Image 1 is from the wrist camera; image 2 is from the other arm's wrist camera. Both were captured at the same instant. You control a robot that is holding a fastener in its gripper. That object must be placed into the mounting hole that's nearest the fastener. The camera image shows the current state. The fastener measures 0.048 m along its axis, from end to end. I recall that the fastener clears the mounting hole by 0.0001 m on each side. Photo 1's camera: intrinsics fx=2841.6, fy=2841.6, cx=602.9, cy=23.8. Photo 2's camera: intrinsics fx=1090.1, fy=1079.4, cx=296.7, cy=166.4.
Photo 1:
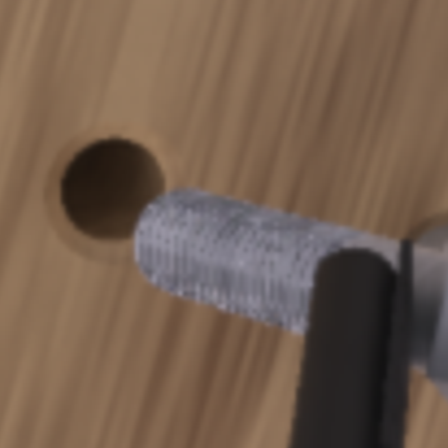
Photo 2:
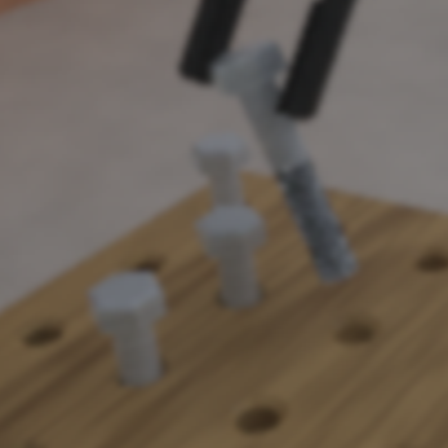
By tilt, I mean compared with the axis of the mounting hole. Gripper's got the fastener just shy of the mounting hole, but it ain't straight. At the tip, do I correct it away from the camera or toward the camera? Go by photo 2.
Away
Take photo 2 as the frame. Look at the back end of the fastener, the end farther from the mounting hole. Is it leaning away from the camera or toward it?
Away
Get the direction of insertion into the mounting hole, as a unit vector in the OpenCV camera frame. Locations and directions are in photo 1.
[-0.35, -0.10, 0.93]
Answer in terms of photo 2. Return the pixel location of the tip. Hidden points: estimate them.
[339, 273]
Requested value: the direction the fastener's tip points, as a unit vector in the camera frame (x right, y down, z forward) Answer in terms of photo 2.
[0.39, 0.88, 0.28]
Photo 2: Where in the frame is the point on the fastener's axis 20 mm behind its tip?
[299, 184]
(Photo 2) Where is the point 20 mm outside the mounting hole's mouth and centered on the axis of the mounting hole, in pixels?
[344, 239]
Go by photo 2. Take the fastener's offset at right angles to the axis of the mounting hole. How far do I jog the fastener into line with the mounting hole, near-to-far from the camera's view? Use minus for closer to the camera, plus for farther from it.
-2.6 mm
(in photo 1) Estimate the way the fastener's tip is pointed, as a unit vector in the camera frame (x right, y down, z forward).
[-0.62, -0.08, 0.78]
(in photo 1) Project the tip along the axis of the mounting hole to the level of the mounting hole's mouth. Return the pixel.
[147, 215]
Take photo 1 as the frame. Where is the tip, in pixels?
[178, 240]
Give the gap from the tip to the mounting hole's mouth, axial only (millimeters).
11.3 mm
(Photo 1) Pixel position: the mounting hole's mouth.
[116, 192]
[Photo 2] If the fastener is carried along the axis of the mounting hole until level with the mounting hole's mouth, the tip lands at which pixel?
[344, 322]
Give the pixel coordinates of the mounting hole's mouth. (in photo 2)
[353, 328]
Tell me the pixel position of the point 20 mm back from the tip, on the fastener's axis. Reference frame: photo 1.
[326, 281]
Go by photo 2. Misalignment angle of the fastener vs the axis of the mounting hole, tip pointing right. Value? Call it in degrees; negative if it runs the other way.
17
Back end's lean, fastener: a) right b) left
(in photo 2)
b
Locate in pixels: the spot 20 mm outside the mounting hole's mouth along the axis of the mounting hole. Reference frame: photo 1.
[171, 235]
